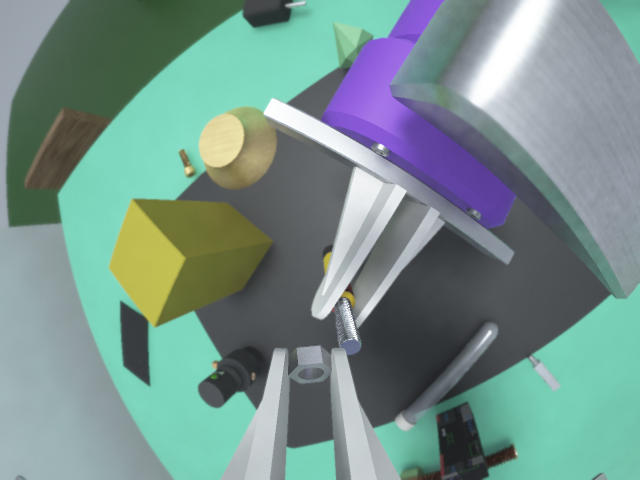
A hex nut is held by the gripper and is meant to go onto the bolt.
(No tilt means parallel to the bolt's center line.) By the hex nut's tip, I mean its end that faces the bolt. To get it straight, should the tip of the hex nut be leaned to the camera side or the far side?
Lean it 17° to the far side.
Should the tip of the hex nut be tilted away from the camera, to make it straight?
Yes
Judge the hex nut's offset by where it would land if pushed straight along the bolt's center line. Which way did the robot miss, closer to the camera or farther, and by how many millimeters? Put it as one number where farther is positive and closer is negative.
-2.7 mm
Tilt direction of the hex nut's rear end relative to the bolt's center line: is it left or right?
Right
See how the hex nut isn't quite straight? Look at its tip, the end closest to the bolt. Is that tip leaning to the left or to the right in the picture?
Left
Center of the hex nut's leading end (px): (308, 356)
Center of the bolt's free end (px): (350, 347)
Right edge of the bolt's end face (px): (361, 346)
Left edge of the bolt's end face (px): (339, 348)
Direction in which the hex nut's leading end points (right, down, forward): [-0.12, -0.59, 0.80]
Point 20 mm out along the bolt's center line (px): (361, 405)
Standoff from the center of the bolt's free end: 5.0 mm
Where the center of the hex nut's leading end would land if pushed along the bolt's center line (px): (308, 343)
